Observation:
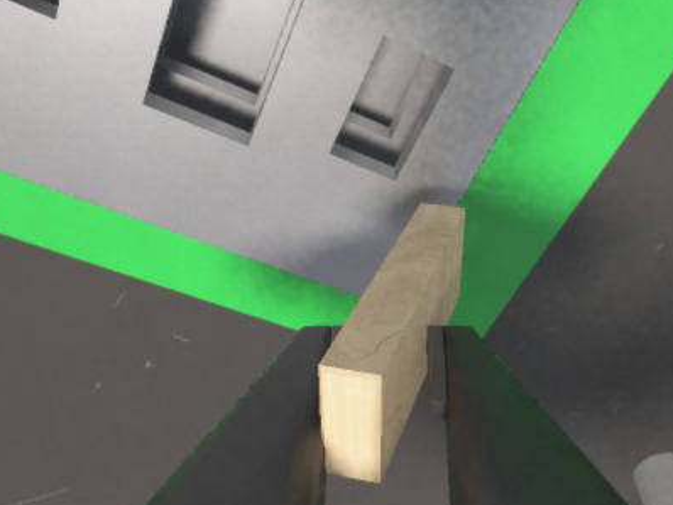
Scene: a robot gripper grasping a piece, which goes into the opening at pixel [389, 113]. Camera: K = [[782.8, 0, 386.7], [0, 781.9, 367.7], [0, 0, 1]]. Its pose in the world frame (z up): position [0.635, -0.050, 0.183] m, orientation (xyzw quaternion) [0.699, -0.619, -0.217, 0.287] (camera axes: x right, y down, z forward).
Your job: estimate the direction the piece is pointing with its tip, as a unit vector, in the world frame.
[-0.09, -0.33, -0.94]
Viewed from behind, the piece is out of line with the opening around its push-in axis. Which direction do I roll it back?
Clockwise
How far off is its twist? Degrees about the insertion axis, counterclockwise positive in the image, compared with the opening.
+26
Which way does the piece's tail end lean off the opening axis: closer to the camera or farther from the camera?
Closer
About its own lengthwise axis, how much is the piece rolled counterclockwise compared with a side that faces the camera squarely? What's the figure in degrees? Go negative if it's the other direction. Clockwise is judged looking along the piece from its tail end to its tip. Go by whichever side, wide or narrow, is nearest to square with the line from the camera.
22
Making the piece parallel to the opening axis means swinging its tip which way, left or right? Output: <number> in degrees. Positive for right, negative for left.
-17
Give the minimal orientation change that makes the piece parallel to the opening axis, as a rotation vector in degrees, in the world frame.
[19, -5, 0]
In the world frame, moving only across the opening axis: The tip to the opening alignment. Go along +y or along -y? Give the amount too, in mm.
+y, 11.8 mm
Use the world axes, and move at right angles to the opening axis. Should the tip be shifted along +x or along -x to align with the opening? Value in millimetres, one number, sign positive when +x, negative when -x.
19.9
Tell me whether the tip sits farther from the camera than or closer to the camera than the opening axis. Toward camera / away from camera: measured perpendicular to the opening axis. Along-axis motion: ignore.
Farther
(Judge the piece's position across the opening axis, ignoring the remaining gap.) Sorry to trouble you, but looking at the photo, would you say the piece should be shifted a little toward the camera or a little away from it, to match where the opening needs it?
toward
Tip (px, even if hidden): (441, 249)
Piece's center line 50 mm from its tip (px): (361, 406)
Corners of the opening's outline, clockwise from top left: (383, 35), (455, 69), (395, 181), (328, 153)
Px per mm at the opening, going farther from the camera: 5.4
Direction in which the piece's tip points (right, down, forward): [0.27, -0.54, 0.80]
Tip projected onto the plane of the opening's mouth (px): (435, 217)
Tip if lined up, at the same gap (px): (393, 142)
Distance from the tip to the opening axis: 23.1 mm
